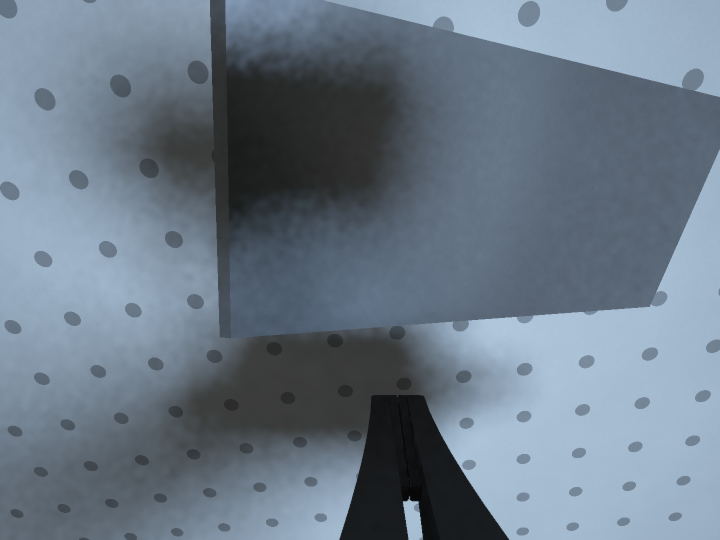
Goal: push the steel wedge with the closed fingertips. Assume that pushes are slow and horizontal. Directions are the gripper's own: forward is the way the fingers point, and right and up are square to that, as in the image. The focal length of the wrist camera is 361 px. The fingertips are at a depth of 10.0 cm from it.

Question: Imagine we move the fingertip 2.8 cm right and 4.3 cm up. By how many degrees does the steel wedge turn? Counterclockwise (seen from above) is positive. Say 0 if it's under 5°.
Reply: 20

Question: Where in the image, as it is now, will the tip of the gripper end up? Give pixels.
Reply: [525, 253]
